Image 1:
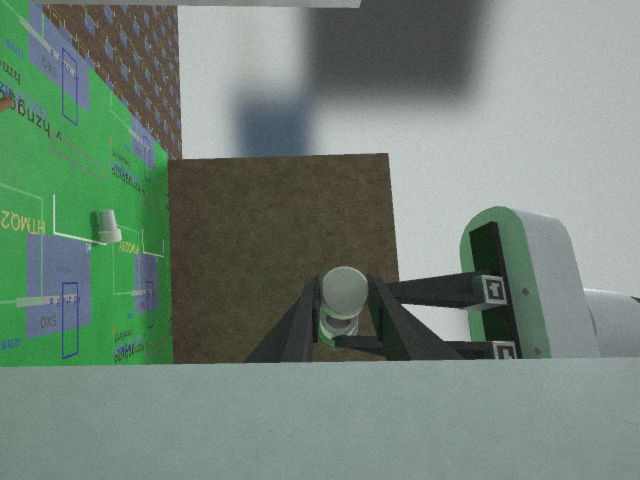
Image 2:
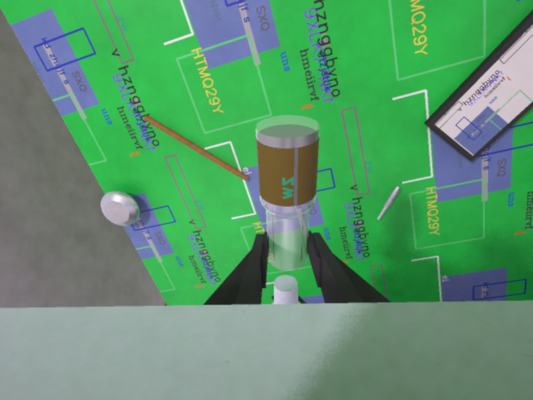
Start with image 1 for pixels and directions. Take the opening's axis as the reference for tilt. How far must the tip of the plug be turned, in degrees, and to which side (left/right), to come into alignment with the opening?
3.8 degrees, right
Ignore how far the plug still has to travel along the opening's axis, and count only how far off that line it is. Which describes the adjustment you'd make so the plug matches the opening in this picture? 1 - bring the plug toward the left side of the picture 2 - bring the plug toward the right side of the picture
2
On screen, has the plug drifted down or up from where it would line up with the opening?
Up
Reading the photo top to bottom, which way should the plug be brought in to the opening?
Toward the bottom
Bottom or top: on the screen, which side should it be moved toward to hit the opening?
bottom
